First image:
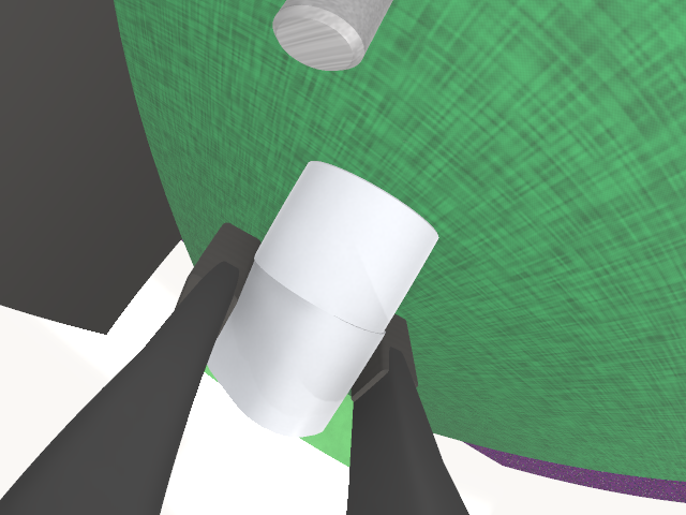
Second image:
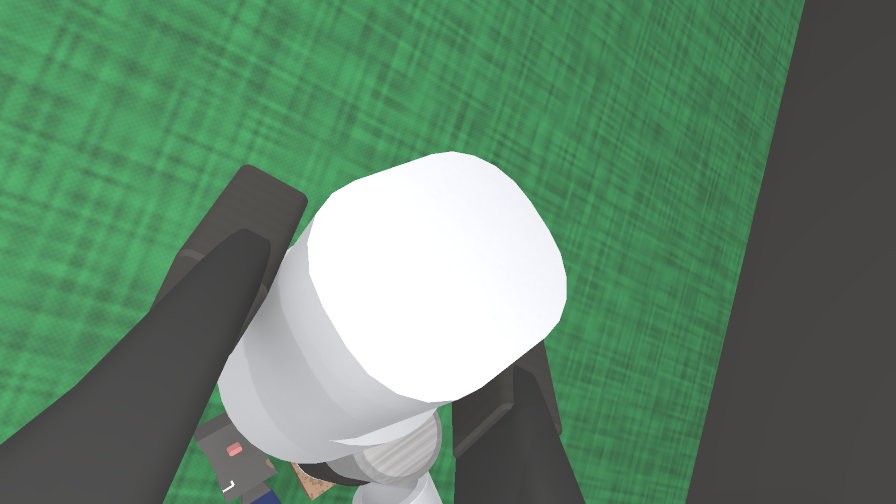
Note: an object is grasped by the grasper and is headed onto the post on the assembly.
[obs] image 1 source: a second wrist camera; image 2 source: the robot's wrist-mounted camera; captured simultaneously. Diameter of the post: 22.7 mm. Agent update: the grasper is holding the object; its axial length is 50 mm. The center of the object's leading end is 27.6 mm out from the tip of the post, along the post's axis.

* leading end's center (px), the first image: (373, 200)
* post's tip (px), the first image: (313, 46)
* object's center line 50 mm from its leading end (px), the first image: (265, 388)
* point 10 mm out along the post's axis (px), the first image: (295, 78)
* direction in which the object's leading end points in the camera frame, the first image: [0.50, -0.86, -0.06]
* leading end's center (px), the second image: (312, 368)
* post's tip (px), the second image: (399, 433)
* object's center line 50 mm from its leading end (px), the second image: (454, 262)
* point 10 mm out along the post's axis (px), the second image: (412, 432)
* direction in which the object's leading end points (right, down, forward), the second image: [-0.50, 0.40, 0.77]
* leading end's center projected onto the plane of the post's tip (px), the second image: (295, 384)
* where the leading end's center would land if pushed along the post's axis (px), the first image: (412, 101)
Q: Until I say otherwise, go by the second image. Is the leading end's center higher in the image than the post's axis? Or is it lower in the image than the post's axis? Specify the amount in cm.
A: higher, 1.02 cm
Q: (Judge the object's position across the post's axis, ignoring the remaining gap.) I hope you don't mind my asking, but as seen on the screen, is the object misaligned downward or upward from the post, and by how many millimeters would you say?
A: Upward, 10.2 mm
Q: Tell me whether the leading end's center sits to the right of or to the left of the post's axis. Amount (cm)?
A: left, 2.48 cm
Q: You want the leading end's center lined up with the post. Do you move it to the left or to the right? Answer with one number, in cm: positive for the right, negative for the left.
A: 2.48
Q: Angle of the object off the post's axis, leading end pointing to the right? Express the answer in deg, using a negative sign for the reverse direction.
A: -9
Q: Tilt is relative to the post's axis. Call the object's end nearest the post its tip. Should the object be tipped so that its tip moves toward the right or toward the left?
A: Its tip should move toward the right.
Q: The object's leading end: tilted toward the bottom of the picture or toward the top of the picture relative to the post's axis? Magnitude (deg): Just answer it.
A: down, 7°
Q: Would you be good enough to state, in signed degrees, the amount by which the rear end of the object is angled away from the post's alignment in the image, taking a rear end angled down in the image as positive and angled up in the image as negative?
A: -7°
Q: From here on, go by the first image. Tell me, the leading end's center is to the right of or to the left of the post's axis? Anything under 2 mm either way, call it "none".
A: right
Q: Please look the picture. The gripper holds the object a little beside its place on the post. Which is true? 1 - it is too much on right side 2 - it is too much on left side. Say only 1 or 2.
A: 1
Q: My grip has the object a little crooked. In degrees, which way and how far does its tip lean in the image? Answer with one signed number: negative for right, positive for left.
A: -8°
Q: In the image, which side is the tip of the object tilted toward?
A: Right
